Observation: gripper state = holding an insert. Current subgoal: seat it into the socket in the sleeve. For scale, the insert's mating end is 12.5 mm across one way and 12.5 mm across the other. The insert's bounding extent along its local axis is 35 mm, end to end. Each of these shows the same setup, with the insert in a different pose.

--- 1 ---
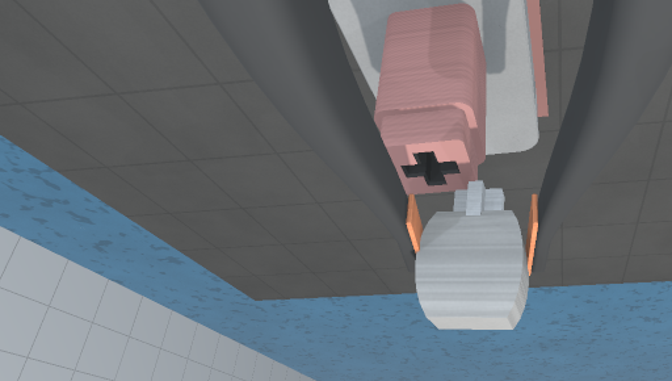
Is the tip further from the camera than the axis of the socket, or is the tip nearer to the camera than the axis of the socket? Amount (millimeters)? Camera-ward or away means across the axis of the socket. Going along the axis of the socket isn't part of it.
6.1 mm further
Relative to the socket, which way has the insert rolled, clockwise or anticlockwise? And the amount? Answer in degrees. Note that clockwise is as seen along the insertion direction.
0°
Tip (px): (480, 192)
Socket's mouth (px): (430, 169)
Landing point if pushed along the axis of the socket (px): (480, 185)

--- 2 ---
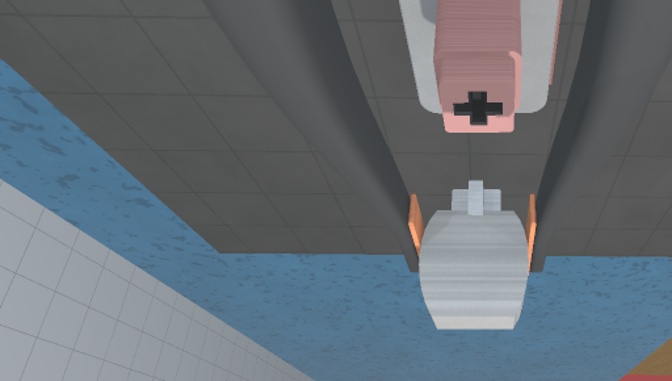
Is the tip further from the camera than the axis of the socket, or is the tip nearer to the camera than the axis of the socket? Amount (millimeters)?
0.0 mm
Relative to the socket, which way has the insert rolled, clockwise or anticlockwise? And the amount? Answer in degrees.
0°
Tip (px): (476, 192)
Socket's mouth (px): (478, 109)
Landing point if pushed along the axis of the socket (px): (478, 109)

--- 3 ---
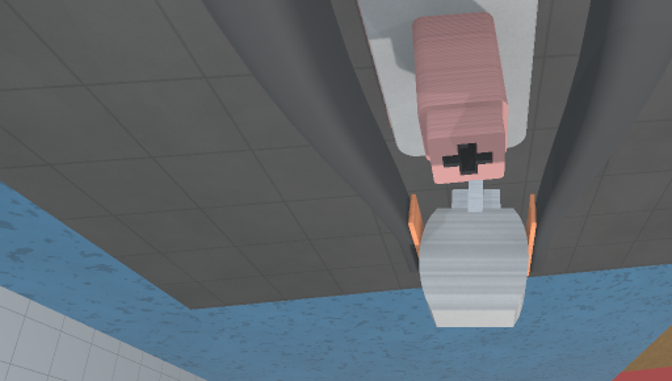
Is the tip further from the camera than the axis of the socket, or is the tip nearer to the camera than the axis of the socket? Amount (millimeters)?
1.8 mm nearer
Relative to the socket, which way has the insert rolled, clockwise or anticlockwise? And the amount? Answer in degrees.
0°
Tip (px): (476, 192)
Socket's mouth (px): (468, 159)
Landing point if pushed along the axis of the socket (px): (472, 155)

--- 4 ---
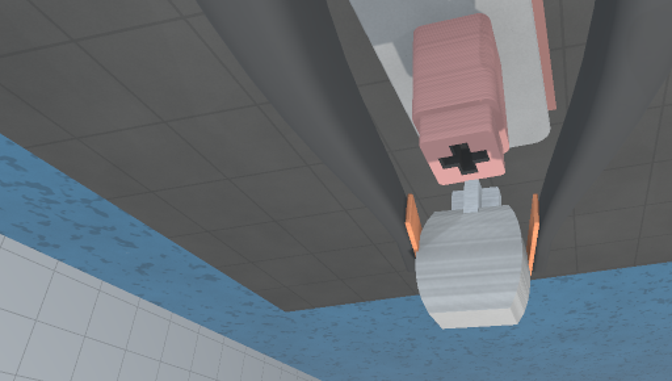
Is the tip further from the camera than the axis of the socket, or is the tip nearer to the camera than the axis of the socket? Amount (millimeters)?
4.8 mm nearer
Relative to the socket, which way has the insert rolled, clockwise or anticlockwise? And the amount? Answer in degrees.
1° clockwise
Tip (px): (476, 192)
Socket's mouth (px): (464, 159)
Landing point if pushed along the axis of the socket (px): (474, 148)

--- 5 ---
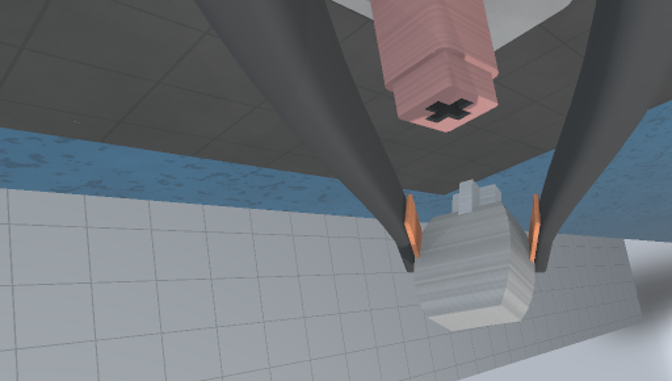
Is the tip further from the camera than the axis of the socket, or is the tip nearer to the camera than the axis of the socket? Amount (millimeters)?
2.5 mm nearer
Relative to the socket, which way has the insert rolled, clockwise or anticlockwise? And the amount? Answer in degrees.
15° clockwise
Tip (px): (476, 192)
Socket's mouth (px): (448, 111)
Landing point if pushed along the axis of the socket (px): (459, 105)

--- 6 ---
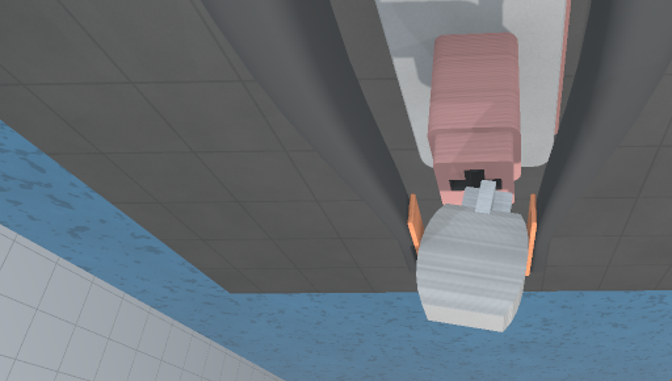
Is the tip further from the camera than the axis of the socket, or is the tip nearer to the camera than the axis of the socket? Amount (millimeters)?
2.1 mm nearer
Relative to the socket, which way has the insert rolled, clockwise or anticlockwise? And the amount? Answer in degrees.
3° clockwise
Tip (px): (489, 193)
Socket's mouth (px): (476, 185)
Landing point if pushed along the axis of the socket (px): (489, 180)

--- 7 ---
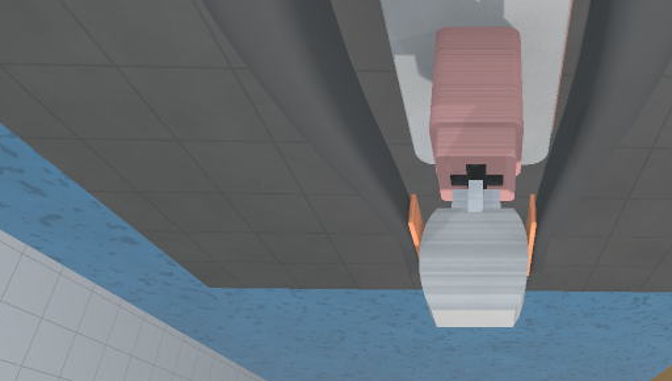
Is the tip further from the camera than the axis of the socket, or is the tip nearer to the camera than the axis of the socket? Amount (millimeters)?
0.0 mm
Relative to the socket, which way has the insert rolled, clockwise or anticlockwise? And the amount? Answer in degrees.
0°
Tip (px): (476, 192)
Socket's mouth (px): (476, 180)
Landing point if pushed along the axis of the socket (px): (476, 180)

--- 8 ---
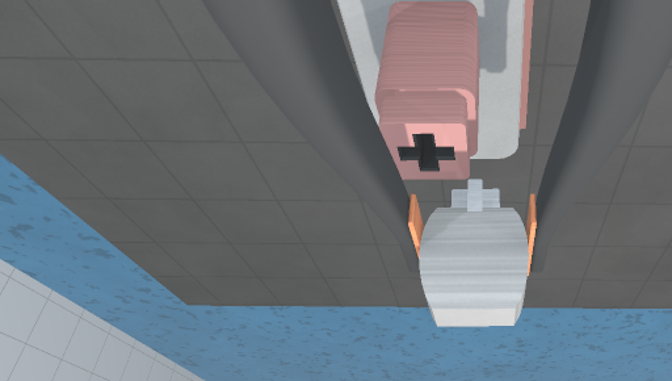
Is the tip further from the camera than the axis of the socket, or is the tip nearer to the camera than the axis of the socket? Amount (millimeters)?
9.0 mm further
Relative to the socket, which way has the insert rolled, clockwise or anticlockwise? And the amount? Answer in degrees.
1° clockwise
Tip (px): (475, 192)
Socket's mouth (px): (426, 153)
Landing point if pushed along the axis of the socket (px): (476, 179)
